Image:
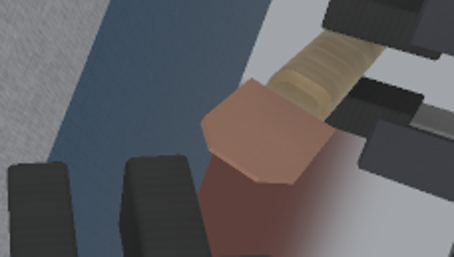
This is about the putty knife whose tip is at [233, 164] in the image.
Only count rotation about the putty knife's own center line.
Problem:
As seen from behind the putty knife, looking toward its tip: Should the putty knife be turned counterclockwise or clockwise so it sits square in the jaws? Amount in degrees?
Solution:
Clockwise, 14°
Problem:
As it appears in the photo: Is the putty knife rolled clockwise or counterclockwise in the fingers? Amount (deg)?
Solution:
Clockwise, 14°
